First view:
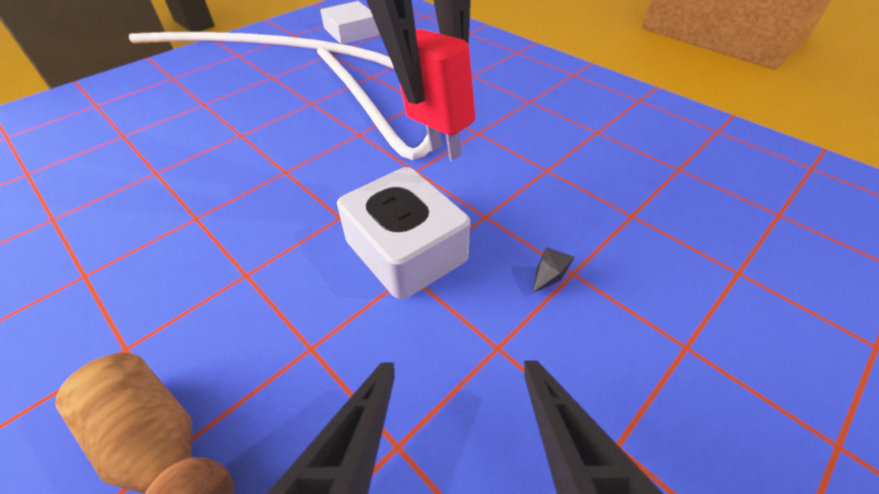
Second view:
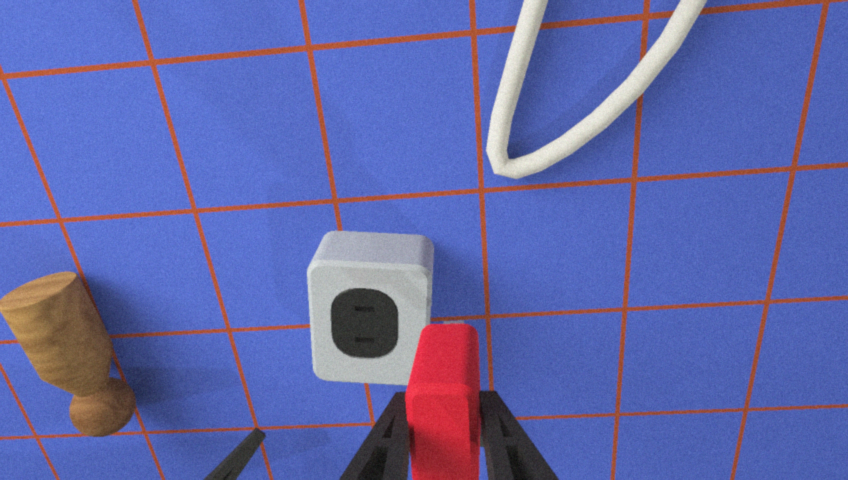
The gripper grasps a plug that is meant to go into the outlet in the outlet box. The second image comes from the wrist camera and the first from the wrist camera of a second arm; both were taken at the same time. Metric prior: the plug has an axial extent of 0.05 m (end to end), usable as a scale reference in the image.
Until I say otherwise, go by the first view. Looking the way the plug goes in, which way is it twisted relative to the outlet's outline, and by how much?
Counterclockwise, 6°
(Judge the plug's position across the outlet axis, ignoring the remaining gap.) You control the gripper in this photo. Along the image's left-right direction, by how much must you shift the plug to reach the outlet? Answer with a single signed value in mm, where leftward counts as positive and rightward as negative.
+23.1 mm
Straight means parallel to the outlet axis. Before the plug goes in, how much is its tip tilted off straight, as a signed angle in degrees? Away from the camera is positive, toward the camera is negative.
-3°
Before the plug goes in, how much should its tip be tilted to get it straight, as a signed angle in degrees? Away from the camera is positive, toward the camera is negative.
+3°
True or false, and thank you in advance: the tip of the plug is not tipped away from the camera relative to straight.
True
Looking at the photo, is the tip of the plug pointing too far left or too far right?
It's pointing too far right.
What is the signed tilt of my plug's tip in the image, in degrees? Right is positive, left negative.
7°
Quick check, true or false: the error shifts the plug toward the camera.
False
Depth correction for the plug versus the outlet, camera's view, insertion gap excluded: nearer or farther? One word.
nearer
